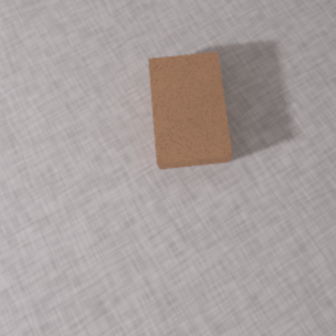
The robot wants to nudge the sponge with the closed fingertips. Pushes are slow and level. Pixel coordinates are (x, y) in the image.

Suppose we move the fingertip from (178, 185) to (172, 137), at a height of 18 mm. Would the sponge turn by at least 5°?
Yes.
